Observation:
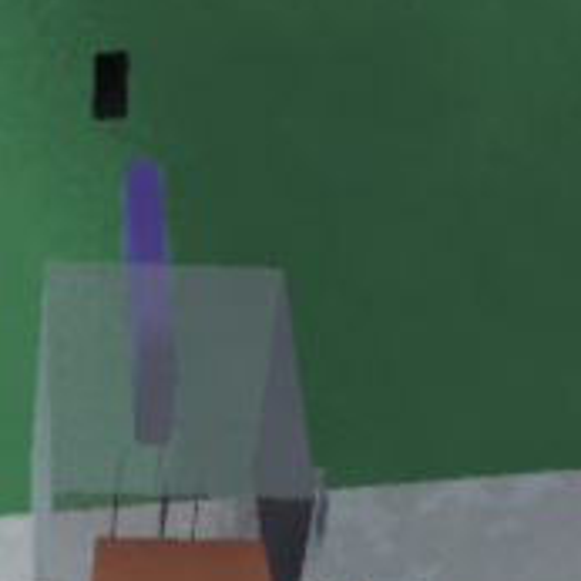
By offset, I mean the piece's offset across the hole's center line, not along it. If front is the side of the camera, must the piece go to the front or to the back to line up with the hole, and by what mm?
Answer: To the front, 0.8 mm.

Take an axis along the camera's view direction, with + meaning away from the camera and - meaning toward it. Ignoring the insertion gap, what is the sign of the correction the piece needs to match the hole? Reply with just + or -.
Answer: -

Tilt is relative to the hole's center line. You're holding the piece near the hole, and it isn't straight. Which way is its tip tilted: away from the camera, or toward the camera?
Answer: away

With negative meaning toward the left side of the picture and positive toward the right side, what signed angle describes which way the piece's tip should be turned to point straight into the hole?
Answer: -5°

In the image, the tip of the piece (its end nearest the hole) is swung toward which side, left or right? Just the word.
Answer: right

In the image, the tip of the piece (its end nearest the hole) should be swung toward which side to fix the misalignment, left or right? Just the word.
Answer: left
